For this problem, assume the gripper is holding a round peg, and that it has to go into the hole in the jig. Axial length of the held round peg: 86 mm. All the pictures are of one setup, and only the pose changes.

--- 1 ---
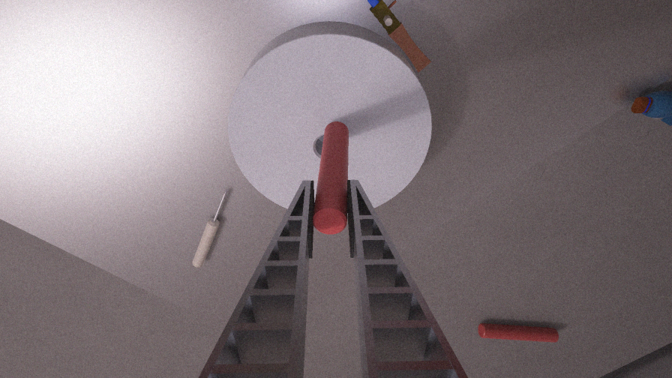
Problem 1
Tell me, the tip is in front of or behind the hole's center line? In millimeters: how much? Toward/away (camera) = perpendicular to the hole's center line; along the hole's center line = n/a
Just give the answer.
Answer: in front, 11.7 mm
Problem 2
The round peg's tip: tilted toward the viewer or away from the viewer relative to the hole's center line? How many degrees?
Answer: 0 degrees
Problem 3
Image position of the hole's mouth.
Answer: (328, 147)
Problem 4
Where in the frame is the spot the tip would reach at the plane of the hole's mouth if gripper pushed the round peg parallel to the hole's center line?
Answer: (336, 130)
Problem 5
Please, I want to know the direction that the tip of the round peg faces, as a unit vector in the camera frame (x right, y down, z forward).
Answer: [0.04, -0.59, 0.81]
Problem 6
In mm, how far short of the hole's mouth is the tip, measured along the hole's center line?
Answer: 1.6 mm

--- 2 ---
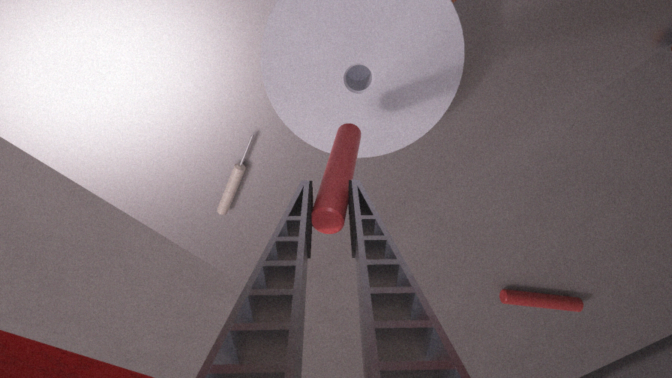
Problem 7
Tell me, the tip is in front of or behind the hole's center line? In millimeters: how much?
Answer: behind, 24.5 mm
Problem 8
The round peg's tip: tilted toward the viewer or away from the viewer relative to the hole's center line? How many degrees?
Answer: away, 1 degree
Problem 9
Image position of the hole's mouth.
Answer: (359, 78)
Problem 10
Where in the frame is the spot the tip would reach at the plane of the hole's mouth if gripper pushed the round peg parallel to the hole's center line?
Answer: (349, 114)
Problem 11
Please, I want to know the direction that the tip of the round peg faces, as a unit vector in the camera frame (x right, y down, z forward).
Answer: [0.14, -0.57, 0.81]
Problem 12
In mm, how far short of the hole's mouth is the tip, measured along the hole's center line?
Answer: 28.6 mm

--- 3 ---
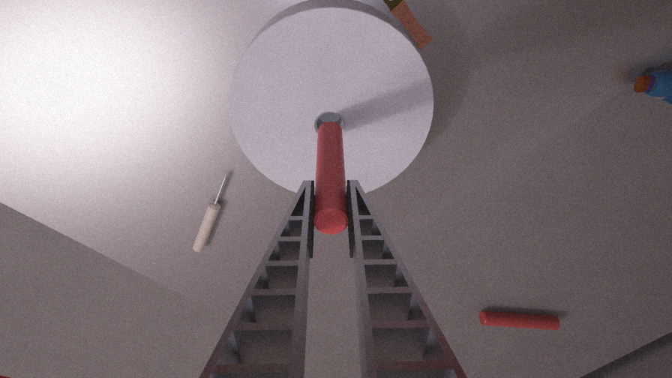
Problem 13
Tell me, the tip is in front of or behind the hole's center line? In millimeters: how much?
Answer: 0.0 mm
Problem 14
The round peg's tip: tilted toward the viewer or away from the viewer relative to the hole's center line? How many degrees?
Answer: 0 degrees
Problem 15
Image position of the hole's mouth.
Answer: (329, 125)
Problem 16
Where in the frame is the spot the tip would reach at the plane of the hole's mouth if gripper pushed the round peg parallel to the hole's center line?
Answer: (329, 125)
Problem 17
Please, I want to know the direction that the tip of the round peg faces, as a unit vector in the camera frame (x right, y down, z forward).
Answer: [-0.02, -0.59, 0.81]
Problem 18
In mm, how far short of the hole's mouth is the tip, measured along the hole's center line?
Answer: 9.0 mm
